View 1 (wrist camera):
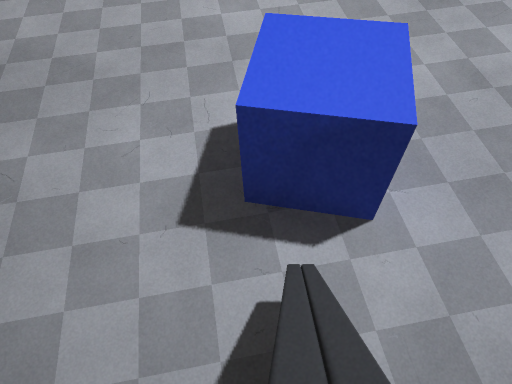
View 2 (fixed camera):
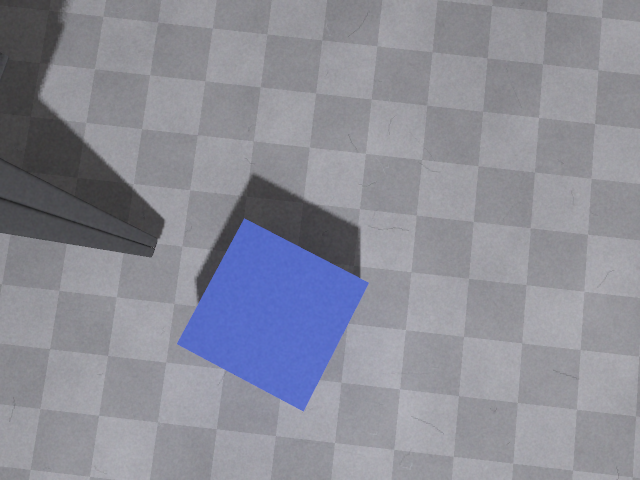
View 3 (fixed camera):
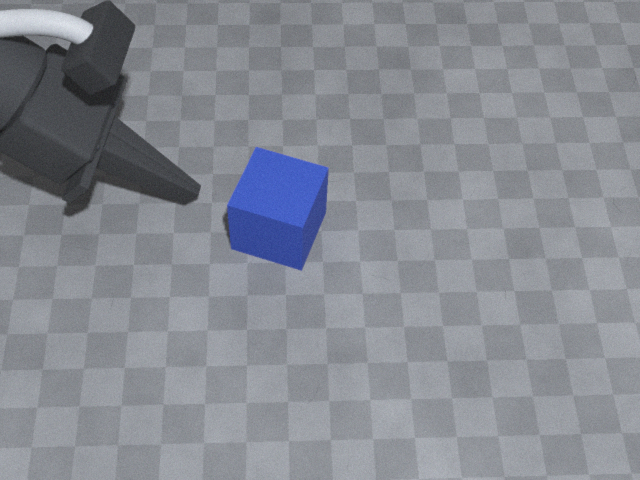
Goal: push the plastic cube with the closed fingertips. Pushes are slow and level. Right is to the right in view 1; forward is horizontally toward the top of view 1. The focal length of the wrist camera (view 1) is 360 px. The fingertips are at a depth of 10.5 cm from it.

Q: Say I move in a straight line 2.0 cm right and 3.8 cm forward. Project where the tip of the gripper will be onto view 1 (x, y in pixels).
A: [348, 183]

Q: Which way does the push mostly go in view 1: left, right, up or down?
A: up

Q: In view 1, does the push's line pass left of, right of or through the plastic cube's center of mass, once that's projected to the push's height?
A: Right of it

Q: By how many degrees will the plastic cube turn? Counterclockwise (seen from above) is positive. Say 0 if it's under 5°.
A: 14
